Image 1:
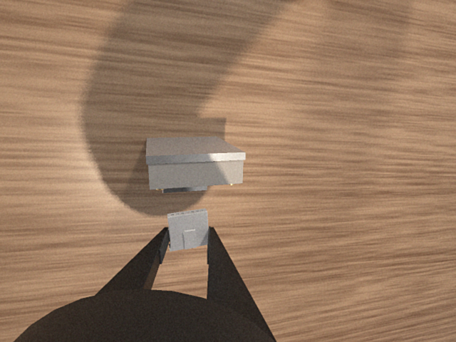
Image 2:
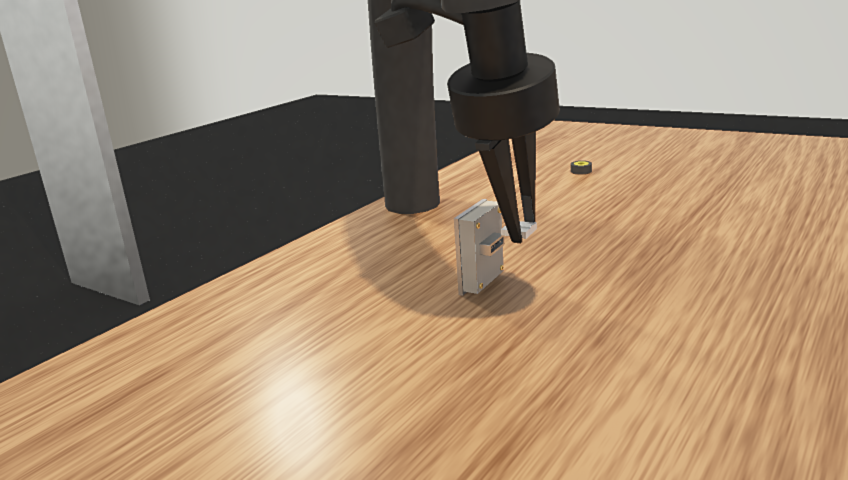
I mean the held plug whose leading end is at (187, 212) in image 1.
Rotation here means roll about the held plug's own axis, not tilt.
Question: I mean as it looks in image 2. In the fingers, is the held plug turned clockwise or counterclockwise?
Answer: clockwise
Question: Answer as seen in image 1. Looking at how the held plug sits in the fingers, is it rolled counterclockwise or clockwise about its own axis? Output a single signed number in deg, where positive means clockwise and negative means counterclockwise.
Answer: -14
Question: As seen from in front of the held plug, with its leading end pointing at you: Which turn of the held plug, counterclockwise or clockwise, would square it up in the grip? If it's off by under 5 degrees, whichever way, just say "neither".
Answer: clockwise
